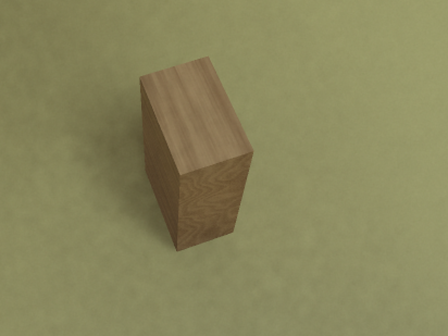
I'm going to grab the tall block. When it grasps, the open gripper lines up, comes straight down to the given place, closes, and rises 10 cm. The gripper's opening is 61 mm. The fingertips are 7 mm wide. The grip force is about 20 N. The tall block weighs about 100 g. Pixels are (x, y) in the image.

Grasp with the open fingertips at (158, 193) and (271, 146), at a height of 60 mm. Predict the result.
It's held firmly, and lifts cleanly.
